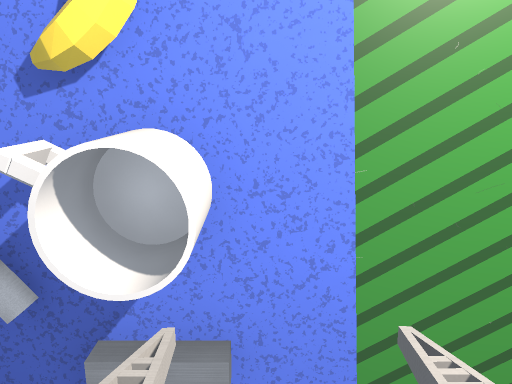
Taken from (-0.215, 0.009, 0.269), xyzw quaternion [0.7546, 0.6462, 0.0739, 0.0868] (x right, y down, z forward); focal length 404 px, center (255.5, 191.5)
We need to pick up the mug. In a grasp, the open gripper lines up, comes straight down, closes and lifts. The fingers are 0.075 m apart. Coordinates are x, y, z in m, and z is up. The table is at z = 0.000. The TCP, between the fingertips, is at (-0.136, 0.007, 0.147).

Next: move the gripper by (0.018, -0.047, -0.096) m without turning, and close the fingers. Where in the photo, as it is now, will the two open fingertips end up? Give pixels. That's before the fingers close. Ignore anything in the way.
(133, 280) and (262, 279)

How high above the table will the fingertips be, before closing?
0.051 m

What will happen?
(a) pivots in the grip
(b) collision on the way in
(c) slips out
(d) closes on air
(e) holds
b

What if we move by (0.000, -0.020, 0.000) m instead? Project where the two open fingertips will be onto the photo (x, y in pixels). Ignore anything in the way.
(116, 344) and (337, 343)

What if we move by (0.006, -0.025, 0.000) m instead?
(107, 361) and (326, 359)

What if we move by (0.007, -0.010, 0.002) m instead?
(149, 361) and (371, 360)

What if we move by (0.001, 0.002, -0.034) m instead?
(197, 290) and (376, 289)

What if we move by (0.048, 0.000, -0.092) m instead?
(222, 318) and (350, 317)

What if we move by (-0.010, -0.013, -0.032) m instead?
(154, 275) and (337, 273)

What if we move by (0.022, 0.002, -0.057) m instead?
(211, 308) and (365, 307)
